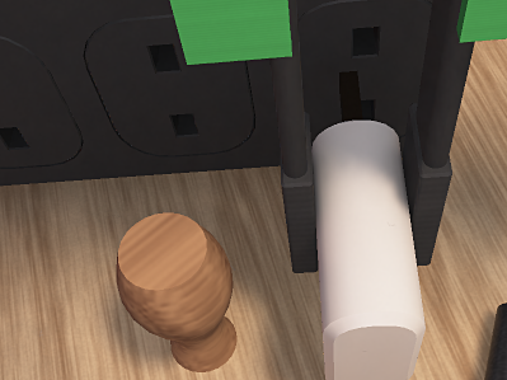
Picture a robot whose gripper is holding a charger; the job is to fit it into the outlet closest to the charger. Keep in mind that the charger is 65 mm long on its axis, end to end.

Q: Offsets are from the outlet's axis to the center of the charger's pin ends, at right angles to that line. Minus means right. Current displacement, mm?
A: 5 mm
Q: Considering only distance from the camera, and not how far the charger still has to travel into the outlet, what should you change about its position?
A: Move it closer to the camera
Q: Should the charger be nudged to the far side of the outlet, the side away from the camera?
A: No
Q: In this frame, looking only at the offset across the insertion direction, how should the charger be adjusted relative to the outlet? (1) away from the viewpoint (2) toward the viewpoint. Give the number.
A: 2
